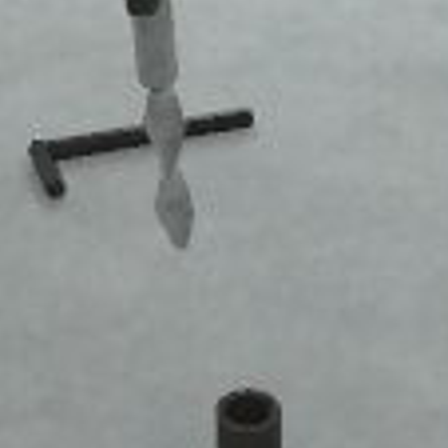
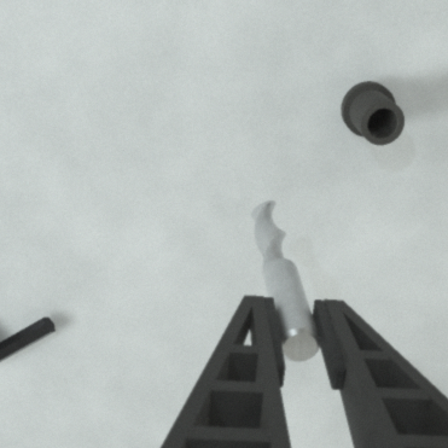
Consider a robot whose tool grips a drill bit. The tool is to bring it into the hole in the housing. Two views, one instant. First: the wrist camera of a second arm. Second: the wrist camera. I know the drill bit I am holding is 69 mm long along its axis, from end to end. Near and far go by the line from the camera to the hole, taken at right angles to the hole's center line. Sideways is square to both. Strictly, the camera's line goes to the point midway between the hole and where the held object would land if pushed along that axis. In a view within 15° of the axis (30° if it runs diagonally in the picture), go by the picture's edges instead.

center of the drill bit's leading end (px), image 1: (178, 240)
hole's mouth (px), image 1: (248, 410)
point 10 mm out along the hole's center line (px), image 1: (247, 370)
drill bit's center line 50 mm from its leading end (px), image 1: (153, 27)
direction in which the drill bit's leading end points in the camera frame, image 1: [0.01, 0.87, 0.49]
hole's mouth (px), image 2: (382, 123)
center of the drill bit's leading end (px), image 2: (263, 209)
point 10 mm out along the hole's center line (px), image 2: (390, 131)
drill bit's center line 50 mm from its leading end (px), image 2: (286, 297)
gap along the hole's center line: 15 mm
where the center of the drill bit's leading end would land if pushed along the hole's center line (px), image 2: (260, 192)
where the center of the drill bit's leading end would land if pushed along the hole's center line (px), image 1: (181, 296)
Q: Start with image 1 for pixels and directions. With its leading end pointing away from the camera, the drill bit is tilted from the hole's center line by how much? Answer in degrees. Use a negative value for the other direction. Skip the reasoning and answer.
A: +1.7
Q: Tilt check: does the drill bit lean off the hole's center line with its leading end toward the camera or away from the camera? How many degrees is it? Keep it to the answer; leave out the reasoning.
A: away, 1.7°
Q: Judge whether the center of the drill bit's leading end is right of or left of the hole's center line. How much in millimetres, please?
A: left, 13 mm
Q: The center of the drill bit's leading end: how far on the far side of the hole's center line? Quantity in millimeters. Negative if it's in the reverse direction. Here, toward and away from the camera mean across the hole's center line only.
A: +40
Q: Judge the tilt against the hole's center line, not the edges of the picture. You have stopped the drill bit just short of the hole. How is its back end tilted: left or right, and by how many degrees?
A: Left, 3.8°
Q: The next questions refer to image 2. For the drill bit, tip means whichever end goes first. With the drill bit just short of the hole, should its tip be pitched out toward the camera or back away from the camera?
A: Back away from the camera
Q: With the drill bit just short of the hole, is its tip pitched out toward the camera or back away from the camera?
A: Out toward the camera
